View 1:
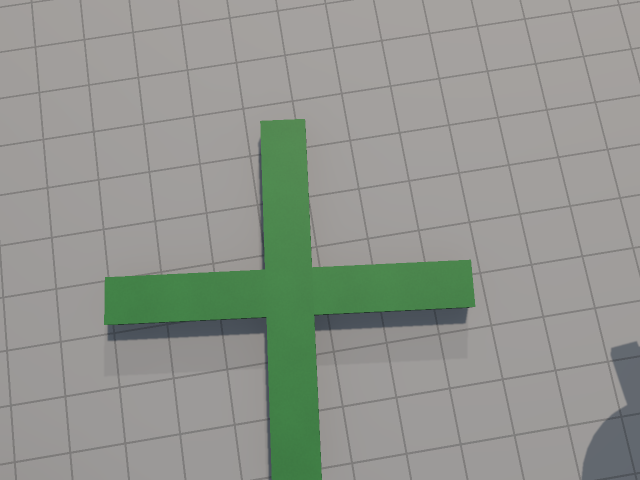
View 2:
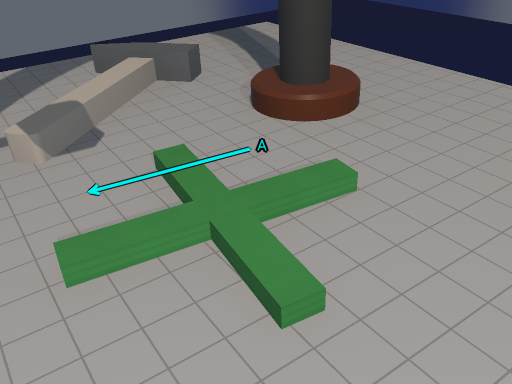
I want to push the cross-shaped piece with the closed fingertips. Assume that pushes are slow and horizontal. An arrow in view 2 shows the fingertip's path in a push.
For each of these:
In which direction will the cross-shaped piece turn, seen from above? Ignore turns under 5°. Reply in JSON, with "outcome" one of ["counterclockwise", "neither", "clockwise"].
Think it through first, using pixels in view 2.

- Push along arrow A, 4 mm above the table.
Center of mass: [220, 213]
Path: [248, 149] to [89, 191]
Looking along the push, its line passes 63 mm right of the center of mass.
Pushing on the right turns it counterclockwise.
Answer: {"outcome": "counterclockwise"}
